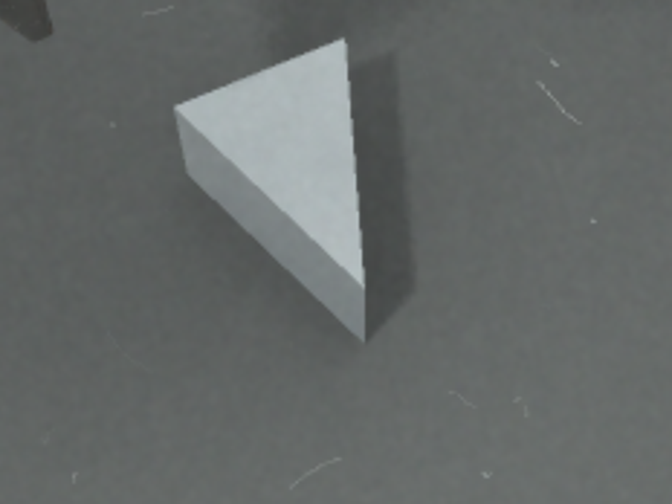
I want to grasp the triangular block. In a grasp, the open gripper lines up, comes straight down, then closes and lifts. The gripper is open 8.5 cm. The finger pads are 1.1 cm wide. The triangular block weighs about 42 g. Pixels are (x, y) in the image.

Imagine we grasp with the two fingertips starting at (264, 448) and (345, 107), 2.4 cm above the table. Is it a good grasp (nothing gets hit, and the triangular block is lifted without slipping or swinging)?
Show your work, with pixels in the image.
Way in: a finger hits the triangular block at (329, 67).
Answer: No
